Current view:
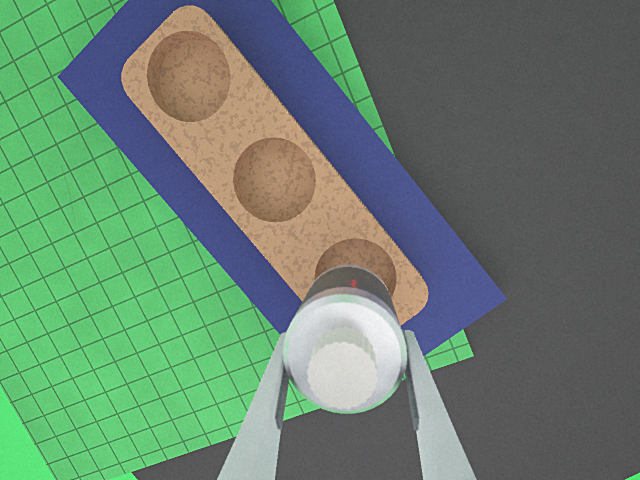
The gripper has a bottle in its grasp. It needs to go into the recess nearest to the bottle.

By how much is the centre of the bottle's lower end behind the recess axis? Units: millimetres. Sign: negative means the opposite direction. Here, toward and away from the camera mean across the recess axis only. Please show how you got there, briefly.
Leading end at [348, 305], recess at [355, 278]
Gap along the axis ≈ 14.2 mm
Pushed straight in, it lands at [349, 295]
Its miss has a component of 16.7 px away from the viewer
Scale that way ≈ 1.99 px/mm
Offset = 16.7 / 1.99 = 8.4 mm
=> 8.4

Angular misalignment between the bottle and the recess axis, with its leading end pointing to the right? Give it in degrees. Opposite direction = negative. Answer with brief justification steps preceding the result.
Leading end at [348, 305]
50 mm back along its center line: [344, 347]
If it were straight, that would be at [346, 358]
The difference has a component of 1.9 px to the left
At about 3.13 px/mm, that's 1.9 / 3.13 = 0.6 mm
Its back end leans asin(0.6 / 50) = 1° that way, so its leading end points to the right
=> 1

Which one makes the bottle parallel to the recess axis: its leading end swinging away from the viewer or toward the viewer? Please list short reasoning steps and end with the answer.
Leading end at [348, 305]
50 mm back along its center line: [344, 347]
If it were straight, that would be at [346, 358]
The difference has a component of 10.8 px toward the viewer
At about 2.9 px/mm, that's 10.8 / 2.9 = 3.7 mm
Its back end leans asin(3.7 / 50) = 4° that way, so its leading end points away from the viewer
=> Toward

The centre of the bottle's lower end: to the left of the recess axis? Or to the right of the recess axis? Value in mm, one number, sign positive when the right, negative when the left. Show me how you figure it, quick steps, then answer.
Leading end at [348, 305], recess at [355, 278]
Gap along the axis ≈ 14.2 mm
Pushed straight in, it lands at [349, 295]
Its miss has a component of 5.6 px to the left
Scale that way ≈ 2.07 px/mm
Offset = 5.6 / 2.07 = 2.7 mm
=> -2.7
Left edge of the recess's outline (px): [314, 277]
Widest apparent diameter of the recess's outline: 82 px
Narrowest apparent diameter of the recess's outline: 78 px
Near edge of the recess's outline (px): [356, 238]
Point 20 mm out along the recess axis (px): [355, 291]
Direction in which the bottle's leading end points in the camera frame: [0.10, -0.10, 0.99]
